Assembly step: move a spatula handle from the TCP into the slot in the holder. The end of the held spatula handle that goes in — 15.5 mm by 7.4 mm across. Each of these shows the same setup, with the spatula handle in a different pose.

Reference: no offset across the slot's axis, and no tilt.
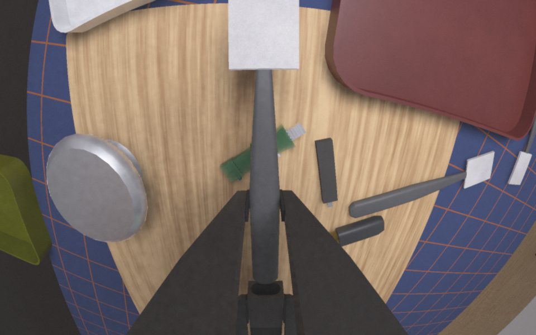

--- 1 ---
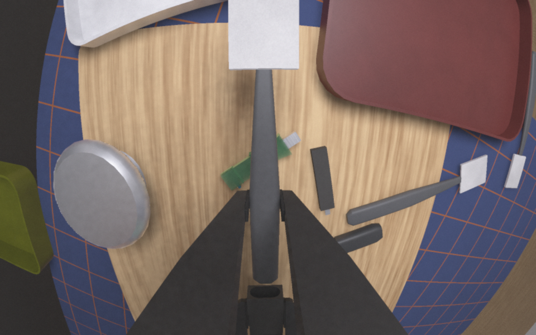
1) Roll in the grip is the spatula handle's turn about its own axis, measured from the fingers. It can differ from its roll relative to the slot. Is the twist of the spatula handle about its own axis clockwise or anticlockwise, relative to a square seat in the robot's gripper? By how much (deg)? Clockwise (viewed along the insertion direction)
0°
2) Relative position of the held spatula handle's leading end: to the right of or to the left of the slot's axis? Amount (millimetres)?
0 mm
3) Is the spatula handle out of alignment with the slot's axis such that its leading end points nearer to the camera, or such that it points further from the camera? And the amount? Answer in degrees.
further, 7°
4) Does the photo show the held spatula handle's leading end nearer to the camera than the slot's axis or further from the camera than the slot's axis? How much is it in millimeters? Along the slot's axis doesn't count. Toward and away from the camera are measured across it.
0 mm
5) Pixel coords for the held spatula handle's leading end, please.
(265, 281)
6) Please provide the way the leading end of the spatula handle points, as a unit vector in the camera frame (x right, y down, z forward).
[0.00, 0.93, 0.37]

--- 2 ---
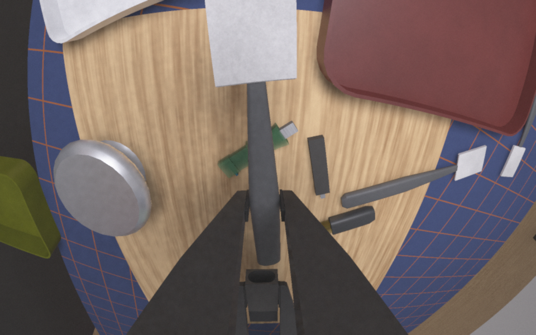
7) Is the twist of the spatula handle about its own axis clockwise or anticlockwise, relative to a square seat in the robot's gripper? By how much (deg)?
anticlockwise, 9°
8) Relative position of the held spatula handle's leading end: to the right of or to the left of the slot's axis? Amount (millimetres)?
right, 5 mm
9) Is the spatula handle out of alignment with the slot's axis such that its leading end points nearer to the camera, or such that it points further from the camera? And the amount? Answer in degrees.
further, 11°
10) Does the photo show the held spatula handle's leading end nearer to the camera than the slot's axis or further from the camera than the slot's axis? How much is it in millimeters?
further, 1 mm
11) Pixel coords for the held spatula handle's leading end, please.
(269, 262)
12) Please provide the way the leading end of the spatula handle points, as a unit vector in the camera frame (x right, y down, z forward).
[0.04, 0.78, 0.62]

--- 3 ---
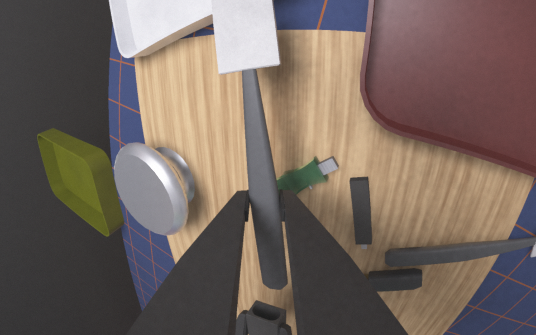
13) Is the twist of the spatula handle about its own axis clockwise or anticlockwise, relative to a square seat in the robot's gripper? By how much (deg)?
clockwise, 18°
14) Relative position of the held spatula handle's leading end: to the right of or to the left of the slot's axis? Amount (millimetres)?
right, 6 mm
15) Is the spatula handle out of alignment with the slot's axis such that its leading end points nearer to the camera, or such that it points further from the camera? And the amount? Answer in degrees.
nearer, 5°
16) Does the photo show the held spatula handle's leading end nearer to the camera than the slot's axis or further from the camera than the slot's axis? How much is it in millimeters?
0 mm
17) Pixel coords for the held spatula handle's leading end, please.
(275, 287)
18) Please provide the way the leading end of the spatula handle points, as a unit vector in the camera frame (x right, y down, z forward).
[0.11, 0.96, 0.26]

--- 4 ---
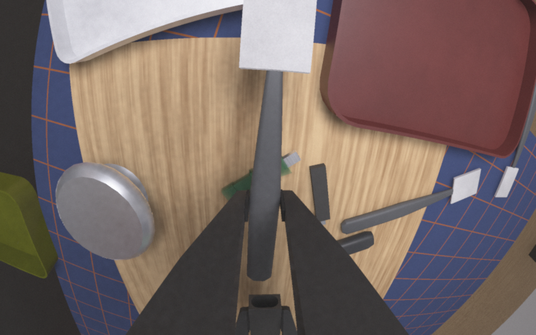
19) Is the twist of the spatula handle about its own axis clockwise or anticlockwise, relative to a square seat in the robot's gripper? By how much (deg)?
0°
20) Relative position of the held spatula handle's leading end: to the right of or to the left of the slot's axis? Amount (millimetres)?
left, 4 mm
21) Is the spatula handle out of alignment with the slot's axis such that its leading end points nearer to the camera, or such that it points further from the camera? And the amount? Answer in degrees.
further, 3°
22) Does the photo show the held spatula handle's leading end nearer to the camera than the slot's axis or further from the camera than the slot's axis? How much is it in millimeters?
nearer, 4 mm
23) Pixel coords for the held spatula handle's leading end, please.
(258, 278)
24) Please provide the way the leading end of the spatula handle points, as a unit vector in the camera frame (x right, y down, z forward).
[-0.07, 0.91, 0.41]

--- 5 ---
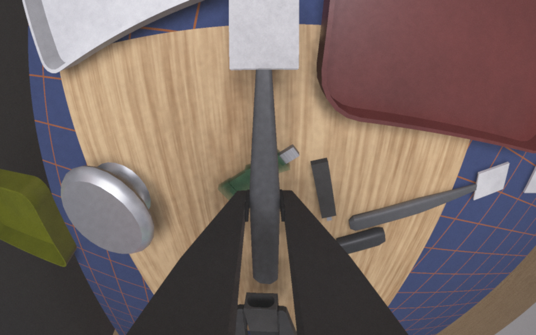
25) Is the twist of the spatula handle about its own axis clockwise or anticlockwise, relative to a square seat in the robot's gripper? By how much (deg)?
clockwise, 9°
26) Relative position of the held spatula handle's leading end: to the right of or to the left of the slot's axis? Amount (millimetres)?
right, 5 mm
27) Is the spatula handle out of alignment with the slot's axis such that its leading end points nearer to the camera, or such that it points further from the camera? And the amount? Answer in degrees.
nearer, 6°
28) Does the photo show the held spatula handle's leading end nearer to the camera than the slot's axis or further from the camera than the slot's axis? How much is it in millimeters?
nearer, 3 mm
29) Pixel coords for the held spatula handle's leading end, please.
(265, 281)
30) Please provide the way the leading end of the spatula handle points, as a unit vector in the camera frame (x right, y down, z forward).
[0.00, 0.93, 0.37]

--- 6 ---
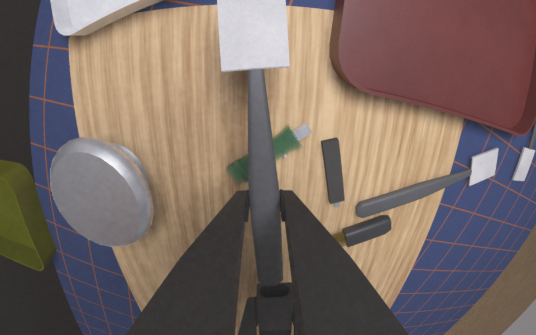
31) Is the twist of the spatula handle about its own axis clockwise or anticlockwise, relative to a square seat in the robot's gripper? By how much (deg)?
0°
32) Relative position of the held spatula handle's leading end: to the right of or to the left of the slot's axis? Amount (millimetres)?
left, 2 mm
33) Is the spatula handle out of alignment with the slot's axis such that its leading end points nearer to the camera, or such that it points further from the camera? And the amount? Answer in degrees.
nearer, 1°
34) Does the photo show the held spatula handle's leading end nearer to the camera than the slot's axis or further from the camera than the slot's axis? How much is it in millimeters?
0 mm
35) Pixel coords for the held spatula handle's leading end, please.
(270, 283)
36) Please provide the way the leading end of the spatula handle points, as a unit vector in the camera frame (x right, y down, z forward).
[0.06, 0.94, 0.33]

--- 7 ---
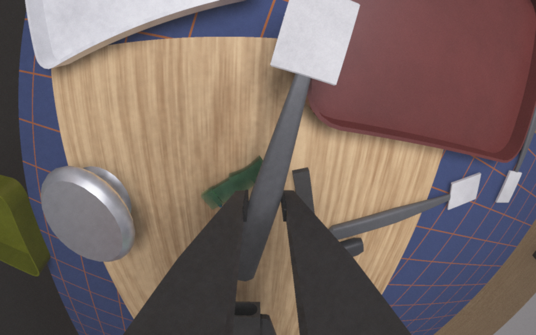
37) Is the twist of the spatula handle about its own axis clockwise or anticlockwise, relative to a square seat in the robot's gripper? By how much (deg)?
0°
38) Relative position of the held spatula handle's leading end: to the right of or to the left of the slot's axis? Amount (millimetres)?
0 mm
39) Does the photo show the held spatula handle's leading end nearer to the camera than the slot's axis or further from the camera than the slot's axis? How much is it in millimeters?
further, 2 mm
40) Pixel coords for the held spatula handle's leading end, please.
(240, 278)
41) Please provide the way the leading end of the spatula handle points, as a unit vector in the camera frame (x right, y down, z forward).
[-0.27, 0.89, 0.36]
